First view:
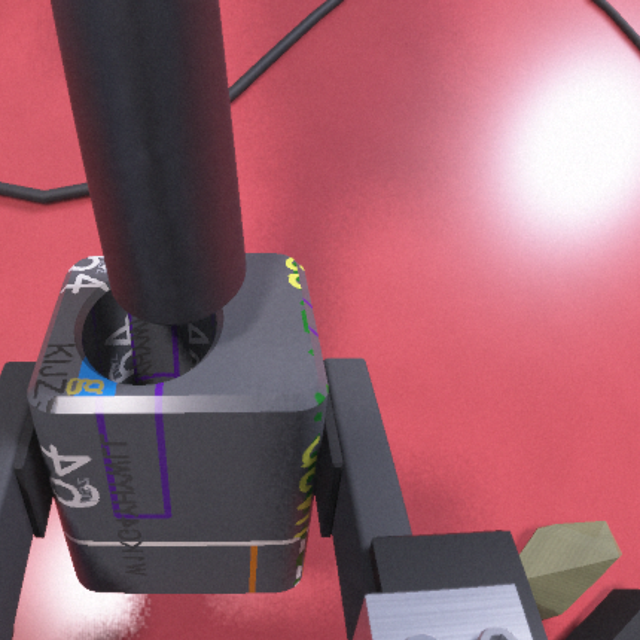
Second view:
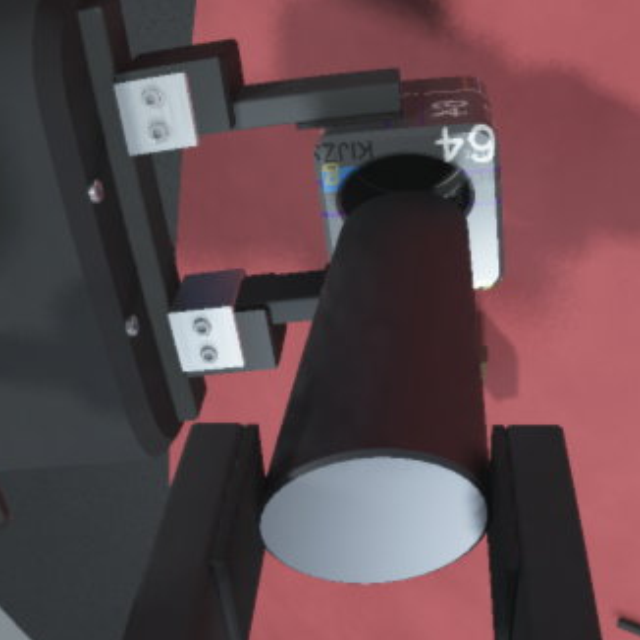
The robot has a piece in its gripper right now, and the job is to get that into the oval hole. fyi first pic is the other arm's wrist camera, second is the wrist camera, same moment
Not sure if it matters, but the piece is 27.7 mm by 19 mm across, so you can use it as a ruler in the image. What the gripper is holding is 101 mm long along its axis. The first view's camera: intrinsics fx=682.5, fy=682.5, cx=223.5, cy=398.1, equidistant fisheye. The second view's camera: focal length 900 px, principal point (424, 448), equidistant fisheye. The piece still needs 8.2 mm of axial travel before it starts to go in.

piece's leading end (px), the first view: (178, 271)
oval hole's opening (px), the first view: (149, 318)
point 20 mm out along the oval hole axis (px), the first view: (139, 192)
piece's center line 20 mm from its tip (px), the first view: (156, 136)
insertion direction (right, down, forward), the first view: [0.00, 0.76, 0.65]
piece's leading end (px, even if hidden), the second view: (403, 233)
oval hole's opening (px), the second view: (405, 198)
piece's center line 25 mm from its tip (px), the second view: (398, 275)
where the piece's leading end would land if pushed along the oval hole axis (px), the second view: (404, 217)
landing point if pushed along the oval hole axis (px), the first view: (180, 320)

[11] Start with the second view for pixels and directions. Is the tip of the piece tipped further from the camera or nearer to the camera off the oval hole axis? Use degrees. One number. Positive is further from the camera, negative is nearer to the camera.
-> +5

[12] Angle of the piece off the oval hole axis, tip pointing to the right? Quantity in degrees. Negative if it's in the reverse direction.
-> +1

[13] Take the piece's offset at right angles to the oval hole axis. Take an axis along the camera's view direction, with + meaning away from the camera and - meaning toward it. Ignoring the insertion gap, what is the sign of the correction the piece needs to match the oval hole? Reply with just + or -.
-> -

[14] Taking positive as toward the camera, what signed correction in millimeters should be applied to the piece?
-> +4.7 mm

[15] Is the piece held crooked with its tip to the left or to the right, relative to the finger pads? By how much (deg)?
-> right, 1°

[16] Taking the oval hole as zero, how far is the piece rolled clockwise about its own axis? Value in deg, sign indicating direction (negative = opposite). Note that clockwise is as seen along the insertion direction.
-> -5

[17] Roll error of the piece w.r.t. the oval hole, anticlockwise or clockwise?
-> anticlockwise

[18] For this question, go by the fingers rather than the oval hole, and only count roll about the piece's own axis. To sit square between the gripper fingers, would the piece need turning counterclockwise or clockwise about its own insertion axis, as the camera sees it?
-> Clockwise

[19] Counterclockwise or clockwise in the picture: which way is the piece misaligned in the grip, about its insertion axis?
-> counterclockwise

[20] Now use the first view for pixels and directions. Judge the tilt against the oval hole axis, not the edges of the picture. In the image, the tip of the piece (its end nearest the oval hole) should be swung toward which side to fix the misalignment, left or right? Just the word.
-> left
